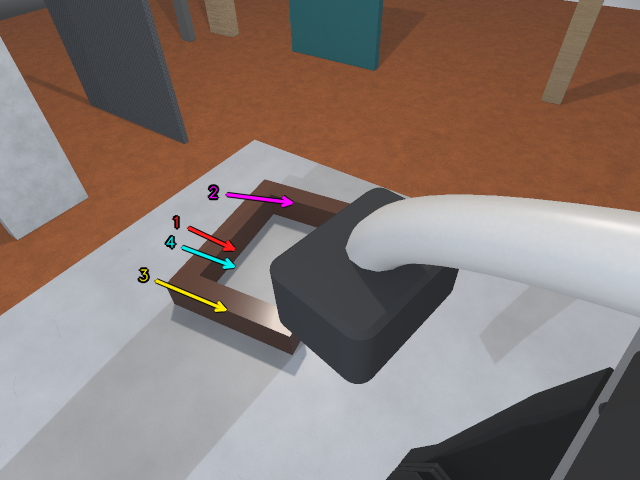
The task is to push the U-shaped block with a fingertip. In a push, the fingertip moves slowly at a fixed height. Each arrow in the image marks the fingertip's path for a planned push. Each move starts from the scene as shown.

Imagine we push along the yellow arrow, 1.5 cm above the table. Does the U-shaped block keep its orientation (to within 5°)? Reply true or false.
false

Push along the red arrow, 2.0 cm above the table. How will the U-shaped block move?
It slides, and turns counterclockwise by about 10° (seen from above).

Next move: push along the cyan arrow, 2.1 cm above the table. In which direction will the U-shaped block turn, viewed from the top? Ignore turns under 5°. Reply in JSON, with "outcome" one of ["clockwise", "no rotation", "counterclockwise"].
{"outcome": "counterclockwise"}
